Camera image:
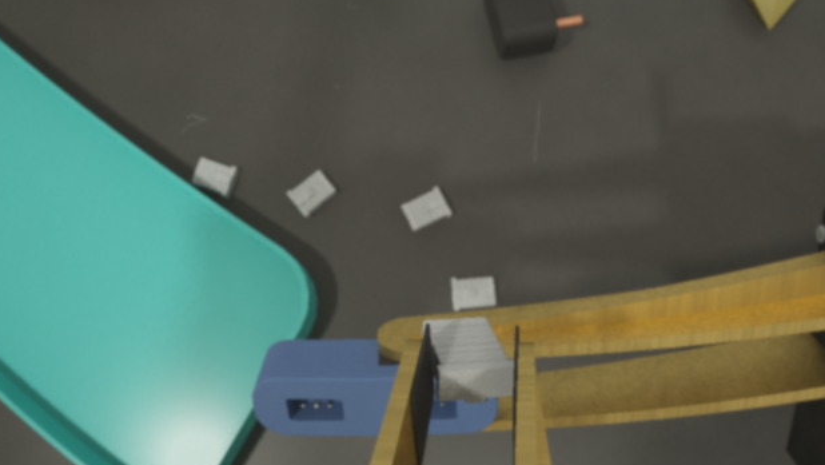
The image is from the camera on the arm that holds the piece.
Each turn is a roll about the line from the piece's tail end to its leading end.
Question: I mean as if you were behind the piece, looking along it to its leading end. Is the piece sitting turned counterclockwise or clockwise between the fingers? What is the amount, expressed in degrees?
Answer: Clockwise, 6°
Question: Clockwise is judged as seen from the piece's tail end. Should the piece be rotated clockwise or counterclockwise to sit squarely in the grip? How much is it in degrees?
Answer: Counterclockwise, 6°
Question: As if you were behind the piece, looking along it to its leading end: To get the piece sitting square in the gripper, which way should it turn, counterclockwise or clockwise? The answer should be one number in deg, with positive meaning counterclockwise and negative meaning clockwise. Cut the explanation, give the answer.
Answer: 6
